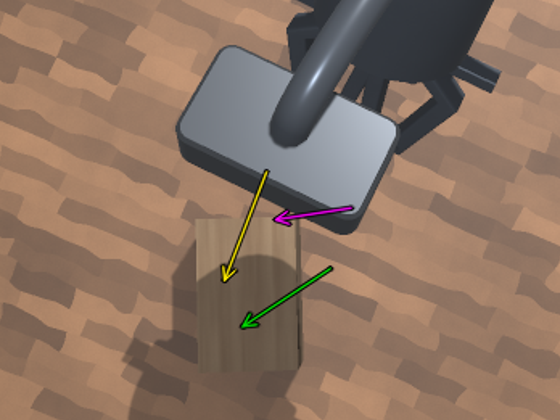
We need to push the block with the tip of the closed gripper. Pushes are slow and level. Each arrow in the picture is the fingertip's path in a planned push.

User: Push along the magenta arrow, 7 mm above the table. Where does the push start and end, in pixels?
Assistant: From (351, 207) to (275, 219)

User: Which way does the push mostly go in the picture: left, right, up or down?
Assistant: left

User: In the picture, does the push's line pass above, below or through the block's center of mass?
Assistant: Above it

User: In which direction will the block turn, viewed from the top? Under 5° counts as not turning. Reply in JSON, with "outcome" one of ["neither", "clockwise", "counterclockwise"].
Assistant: {"outcome": "counterclockwise"}
